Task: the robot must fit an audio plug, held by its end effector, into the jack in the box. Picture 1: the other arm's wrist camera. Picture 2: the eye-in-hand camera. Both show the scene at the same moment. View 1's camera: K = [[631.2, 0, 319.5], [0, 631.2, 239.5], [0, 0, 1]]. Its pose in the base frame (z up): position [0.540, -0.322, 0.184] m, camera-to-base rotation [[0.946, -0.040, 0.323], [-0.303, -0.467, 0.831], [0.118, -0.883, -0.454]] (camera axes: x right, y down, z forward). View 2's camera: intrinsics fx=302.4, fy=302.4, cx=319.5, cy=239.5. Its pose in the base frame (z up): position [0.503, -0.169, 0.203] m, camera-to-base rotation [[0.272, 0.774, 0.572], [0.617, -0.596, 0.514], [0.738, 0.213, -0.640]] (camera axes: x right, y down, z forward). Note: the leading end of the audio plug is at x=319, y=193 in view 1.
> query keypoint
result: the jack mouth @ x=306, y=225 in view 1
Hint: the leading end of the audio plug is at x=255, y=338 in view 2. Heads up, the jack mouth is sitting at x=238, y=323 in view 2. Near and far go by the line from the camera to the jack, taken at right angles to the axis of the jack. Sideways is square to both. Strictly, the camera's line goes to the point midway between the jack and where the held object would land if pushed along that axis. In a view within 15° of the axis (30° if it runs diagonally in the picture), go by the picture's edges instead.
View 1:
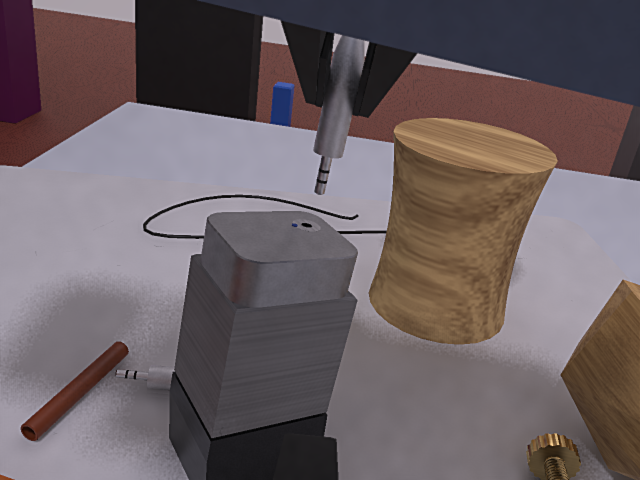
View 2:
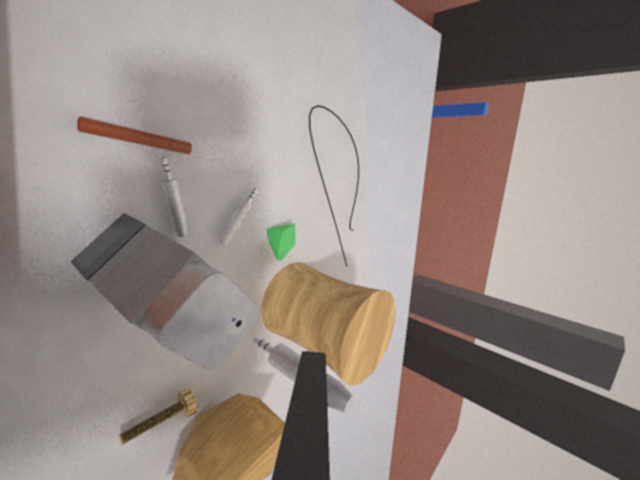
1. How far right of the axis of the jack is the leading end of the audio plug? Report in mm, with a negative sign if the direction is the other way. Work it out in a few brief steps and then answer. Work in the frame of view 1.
Tip at x=319, y=193, jack at x=306, y=225
Gap along the axis ≈ 12.0 mm
Pushed straight in, it lands at x=311, y=226
Its miss has a component of 5.0 px right
Scale that way ≈ 2.99 px/mm
Offset = 5.0 / 2.99 = 1.7 mm
Final answer: +1.7

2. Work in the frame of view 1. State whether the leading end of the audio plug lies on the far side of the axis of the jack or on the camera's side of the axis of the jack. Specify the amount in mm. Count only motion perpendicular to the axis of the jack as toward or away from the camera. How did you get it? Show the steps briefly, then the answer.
View 1: tip at x=319, y=193, jack at x=306, y=225
View 2: tip at x=255, y=338, jack at x=238, y=323
Let g be the gap along the axis, d the offset away from view 1's camera, and s the offset to the right in view 1
s ≈ 1.7 mm
In view 1 it looks 11.0 mm out along the axis: 0.93 g + 0.38 d = 11.0
In view 2 it looks 1.3 mm across the axis (down is positive): -0.8 d + 0.6 s = 1.3
Solving: g = 12.0 mm, d = -0.4 mm
Final answer: Camera's side, 0.4 mm

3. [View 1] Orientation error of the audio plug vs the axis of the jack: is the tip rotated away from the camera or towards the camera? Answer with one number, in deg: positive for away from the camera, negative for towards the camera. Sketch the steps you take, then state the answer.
If it were straight, the audio plug would be seen about 71° from end-on
It's seen about 70° from end-on
Its back end leans 71 - 70 = 1° towards the camera, so its tip points away from the camera
Final answer: +1
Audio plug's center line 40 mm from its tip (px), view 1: x=345, y=71
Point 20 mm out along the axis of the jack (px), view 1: x=319, y=169
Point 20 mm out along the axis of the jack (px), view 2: x=267, y=343
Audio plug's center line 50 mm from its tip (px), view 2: x=346, y=402
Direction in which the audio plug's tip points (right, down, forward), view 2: [-0.78, -0.27, 0.57]
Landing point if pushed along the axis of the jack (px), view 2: x=238, y=326
